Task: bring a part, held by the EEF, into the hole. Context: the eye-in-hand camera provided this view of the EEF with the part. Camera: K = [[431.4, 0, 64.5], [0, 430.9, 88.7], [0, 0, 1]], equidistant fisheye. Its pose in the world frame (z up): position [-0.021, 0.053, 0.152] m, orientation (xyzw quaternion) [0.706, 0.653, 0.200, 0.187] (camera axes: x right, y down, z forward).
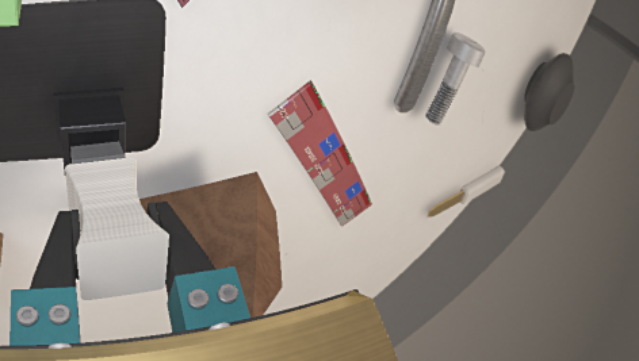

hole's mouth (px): (94, 151)
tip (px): (95, 162)
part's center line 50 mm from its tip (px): (118, 248)
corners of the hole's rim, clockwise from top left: (67, 133), (119, 129), (118, 167), (70, 171)
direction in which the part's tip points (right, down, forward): [-0.07, -0.35, 0.93]
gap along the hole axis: 3.5 mm
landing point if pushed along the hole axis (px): (94, 156)

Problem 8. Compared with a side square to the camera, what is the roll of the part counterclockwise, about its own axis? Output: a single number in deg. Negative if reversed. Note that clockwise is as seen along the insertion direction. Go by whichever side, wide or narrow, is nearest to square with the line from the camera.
-10

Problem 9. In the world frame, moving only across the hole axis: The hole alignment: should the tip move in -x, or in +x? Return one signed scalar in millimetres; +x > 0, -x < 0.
-2.8

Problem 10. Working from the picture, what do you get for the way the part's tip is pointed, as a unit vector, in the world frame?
[0.19, -0.05, -0.98]

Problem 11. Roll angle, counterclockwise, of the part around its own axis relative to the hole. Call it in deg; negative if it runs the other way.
0

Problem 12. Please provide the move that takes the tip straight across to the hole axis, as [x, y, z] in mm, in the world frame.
[-2.8, 0.0, 0.0]

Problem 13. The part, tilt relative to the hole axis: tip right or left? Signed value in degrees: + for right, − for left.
-4

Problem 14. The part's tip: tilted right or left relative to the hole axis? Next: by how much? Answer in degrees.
left, 4°

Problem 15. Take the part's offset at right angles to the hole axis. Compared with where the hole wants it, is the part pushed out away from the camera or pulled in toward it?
Pushed out

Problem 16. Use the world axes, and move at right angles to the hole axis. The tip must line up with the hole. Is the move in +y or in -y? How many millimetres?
0.0 mm

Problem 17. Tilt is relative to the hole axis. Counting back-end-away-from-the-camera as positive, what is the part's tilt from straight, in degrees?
-11 degrees

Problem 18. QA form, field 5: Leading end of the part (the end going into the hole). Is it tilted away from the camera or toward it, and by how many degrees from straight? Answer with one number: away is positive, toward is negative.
11°
